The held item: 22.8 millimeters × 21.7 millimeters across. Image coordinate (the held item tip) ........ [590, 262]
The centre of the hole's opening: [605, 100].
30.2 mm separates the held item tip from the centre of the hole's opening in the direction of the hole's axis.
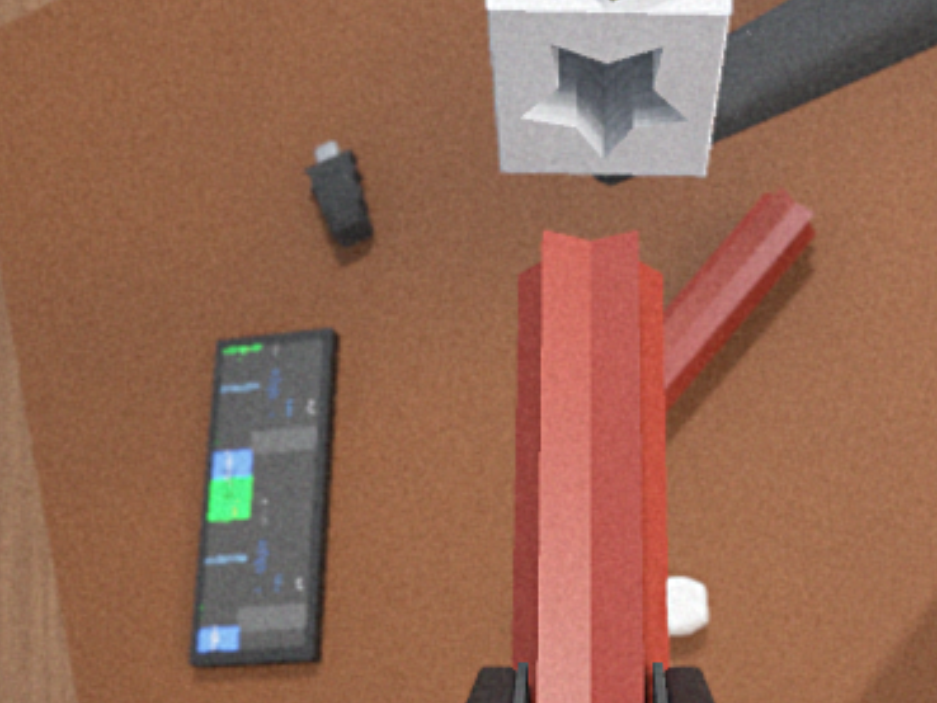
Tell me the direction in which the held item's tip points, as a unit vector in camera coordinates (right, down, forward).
[0.00, -0.96, 0.28]
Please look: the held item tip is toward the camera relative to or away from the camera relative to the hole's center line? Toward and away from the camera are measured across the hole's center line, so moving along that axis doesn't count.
Away
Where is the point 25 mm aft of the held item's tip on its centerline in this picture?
[590, 412]
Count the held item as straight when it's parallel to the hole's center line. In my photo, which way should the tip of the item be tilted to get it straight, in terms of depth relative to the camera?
Away from the camera
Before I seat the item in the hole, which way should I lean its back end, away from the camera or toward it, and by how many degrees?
Toward the camera, by 6 degrees.
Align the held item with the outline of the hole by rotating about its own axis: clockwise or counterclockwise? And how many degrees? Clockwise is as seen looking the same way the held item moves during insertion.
Clockwise, 1°
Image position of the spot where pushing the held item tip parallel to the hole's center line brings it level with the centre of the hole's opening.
[593, 108]
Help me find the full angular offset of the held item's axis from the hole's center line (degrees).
6°
